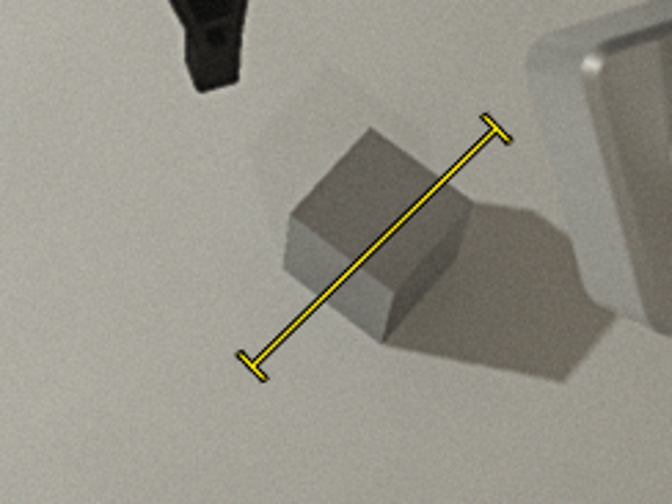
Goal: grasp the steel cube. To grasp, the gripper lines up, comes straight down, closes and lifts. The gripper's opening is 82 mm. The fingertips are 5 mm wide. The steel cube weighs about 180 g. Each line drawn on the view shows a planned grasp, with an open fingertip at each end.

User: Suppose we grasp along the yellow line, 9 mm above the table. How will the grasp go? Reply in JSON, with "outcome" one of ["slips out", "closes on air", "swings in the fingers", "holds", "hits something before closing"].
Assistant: {"outcome": "holds"}
